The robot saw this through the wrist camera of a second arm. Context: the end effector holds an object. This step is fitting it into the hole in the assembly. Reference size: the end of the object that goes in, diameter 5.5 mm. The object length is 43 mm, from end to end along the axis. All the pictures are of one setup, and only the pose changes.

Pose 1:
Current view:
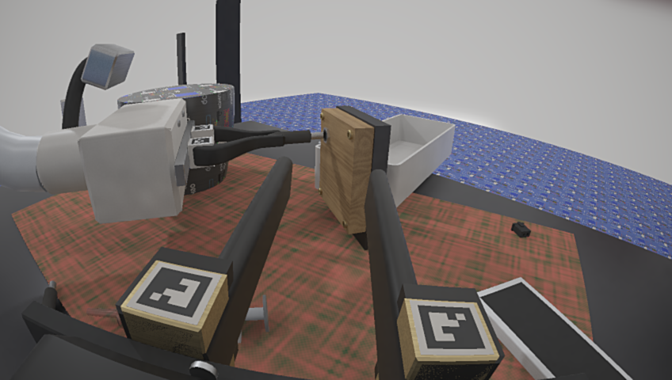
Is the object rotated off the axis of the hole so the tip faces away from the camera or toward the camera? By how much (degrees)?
0°
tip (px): (323,135)
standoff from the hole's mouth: 1.4 mm

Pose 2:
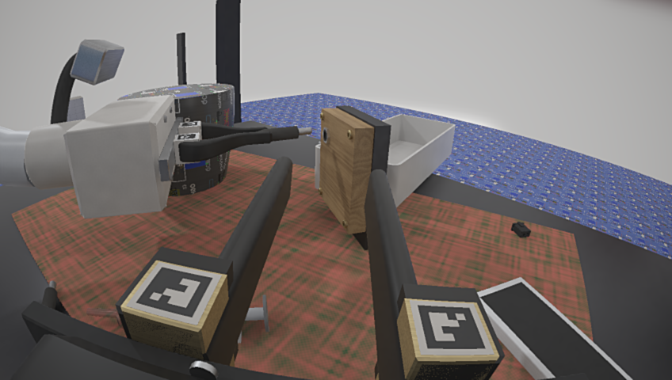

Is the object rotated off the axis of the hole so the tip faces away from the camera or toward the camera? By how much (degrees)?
3° toward
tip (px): (311,130)
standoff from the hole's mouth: 11.0 mm
